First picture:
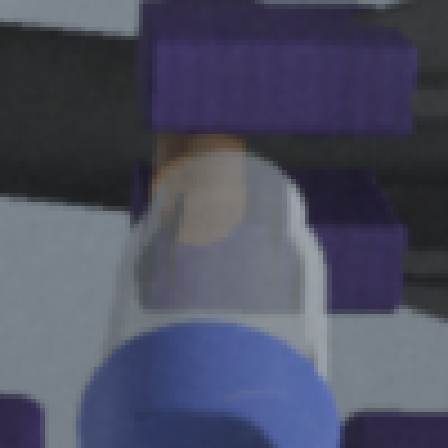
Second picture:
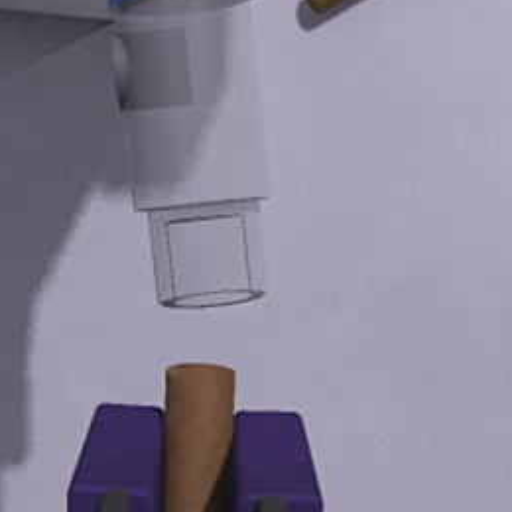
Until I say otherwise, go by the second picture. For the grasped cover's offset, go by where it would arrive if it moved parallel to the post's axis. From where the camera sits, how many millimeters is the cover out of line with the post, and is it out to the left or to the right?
1.0 mm, to the right
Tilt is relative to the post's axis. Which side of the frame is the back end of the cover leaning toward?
Left
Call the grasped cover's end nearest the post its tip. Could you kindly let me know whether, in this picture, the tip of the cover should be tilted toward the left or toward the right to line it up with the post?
The tip should be tilted toward the left.
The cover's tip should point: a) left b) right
a
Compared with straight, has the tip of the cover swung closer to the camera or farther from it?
closer
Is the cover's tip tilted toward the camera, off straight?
Yes.
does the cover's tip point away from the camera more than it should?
no
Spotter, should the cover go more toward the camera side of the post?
No
